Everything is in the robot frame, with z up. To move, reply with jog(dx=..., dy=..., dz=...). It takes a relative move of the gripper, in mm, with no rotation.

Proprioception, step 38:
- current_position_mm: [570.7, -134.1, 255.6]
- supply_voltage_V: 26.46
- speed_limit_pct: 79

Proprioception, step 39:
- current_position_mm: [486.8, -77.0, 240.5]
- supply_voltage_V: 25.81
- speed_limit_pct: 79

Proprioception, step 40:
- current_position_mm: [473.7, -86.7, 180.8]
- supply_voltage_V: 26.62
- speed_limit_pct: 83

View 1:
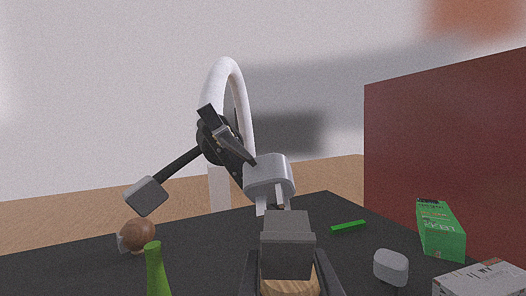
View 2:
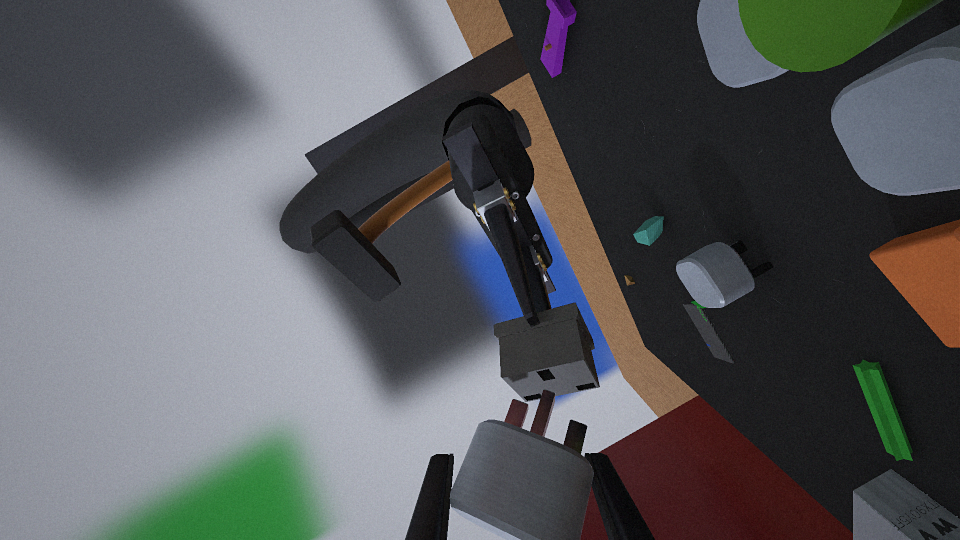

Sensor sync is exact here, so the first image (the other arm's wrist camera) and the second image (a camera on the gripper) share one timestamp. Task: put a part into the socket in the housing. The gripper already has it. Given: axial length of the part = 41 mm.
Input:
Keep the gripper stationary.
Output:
jog(dx=0.0, dy=0.0, dz=0.0)
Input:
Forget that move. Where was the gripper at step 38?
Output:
[570.7, -134.1, 255.6]
